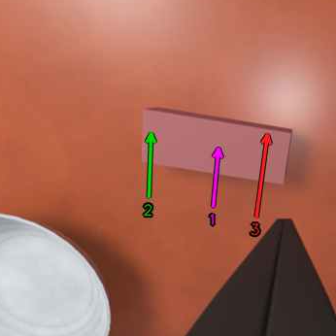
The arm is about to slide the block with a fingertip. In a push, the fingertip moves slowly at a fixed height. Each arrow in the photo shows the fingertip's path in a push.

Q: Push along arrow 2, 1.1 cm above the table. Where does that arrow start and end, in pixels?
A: From (148, 196) to (151, 133)

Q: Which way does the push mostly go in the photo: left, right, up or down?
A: up

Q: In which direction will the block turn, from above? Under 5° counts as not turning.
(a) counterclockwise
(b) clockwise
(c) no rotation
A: b
